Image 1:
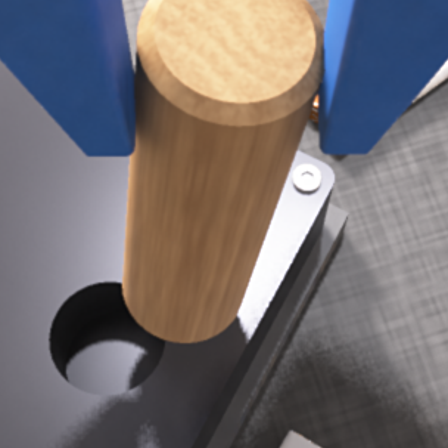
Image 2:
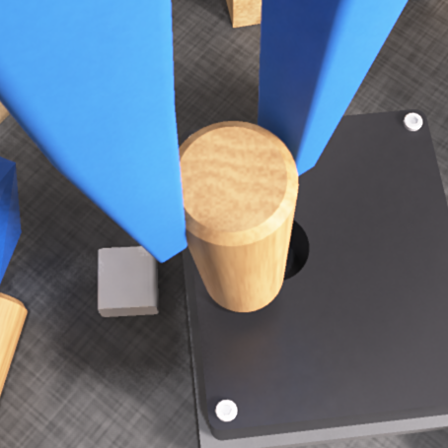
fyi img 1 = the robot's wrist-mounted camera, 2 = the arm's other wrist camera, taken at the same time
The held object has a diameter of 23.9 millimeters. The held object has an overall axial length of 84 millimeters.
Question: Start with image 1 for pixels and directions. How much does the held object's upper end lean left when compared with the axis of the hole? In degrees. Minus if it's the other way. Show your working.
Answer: Tip at (183, 288)
50 mm back along its center line: (208, 166)
If it were straight, that would be at (168, 190)
The difference has a component of 45.4 px right
At about 6.6 px/mm, that's 45.4 / 6.6 = 6.9 mm
Its upper end leans asin(6.9 / 50) = 8° that way, so its tip points left
Answer: -8

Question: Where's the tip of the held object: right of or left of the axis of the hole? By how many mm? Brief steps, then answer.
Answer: Tip at (183, 288), hole at (107, 337)
Gap along the axis ≈ 14.3 mm
Pushed straight in, it lands at (186, 308)
Its miss has a component of 84.0 px right
Scale that way ≈ 4.84 px/mm
Offset = 84.0 / 4.84 = 17.4 mm
Answer: Right, 17.4 mm

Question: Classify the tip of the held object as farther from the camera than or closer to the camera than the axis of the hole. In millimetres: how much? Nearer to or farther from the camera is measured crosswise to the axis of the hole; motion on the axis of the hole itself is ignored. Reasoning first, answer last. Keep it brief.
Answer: Image 1: tip at (183, 288), hole at (107, 337)
Image 2: tip at (243, 273), hole at (272, 246)
Let g be the gap along the axis, d the offset away from image 1's camera, and s the offset to the right in image 1
s ≈ 17.3 mm
In image 1 it looks 2.4 mm out along the axis: 0.27 g + 0.95 d - 0.14 s = 2.4
In image 2 it looks -9.3 mm out along the axis: 0.37 g - 0.43 d - 0.82 s = -9.3
Solving: g = 14.4 mm, d = 1.0 mm
Answer: Farther, 1.0 mm

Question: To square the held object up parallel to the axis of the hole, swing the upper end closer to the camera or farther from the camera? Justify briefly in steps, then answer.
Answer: Tip at (183, 288)
50 mm back along its center line: (208, 166)
If it were straight, that would be at (168, 190)
The difference has a component of 13.5 px farther from the camera
At about 6.14 px/mm, that's 13.5 / 6.14 = 2.2 mm
Its upper end leans asin(2.2 / 50) = 3° that way, so its tip points closer to the camera
Answer: Closer
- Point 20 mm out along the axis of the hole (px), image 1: (95, 311)
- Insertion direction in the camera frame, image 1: [-0.01, 0.34, 0.94]
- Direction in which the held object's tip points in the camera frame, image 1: [-0.13, 0.42, 0.90]
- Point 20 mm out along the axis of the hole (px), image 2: (276, 222)
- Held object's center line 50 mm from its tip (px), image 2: (238, 229)
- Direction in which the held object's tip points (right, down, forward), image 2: [0.04, 0.21, 0.98]
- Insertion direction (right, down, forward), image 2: [-0.01, 0.34, 0.94]
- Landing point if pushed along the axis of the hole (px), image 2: (242, 288)

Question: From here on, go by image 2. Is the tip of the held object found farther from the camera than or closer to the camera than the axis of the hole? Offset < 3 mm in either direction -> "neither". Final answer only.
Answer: Closer

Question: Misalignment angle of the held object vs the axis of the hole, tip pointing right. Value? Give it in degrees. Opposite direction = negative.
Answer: 2

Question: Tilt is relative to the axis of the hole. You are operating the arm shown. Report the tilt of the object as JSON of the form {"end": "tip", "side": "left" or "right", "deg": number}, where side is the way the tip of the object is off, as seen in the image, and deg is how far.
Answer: {"end": "tip", "side": "right", "deg": 2}
